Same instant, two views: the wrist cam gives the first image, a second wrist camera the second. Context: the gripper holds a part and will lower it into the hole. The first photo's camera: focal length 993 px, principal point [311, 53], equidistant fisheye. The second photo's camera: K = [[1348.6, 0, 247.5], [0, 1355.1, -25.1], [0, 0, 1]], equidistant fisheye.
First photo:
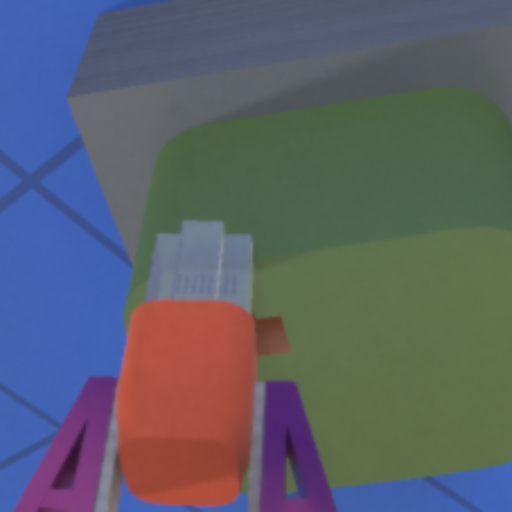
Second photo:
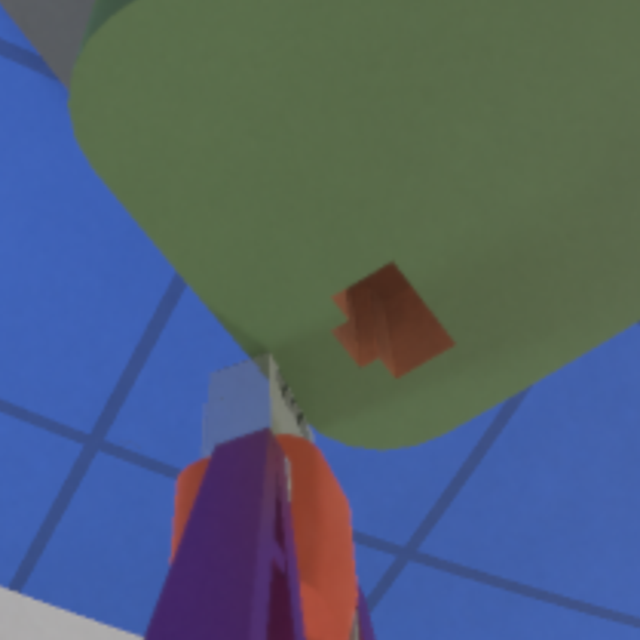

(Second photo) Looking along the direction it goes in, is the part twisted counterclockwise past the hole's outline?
No.
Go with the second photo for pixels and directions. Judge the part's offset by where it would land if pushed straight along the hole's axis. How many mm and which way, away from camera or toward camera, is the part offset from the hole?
9 mm away from the camera.
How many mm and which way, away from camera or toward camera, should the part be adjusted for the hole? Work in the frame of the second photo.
9 mm toward the camera.
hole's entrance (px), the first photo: [241, 339]
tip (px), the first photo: [206, 252]
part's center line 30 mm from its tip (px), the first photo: [183, 445]
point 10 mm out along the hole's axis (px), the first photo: [237, 396]
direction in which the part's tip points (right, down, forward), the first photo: [0.00, -0.51, 0.86]
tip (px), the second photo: [262, 403]
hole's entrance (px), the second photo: [394, 321]
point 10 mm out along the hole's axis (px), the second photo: [404, 378]
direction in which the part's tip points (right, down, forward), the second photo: [0.00, -0.31, 0.95]
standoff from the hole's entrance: 0 mm
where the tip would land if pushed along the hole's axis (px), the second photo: [262, 402]
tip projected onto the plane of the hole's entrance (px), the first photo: [206, 252]
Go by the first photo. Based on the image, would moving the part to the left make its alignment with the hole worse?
Yes
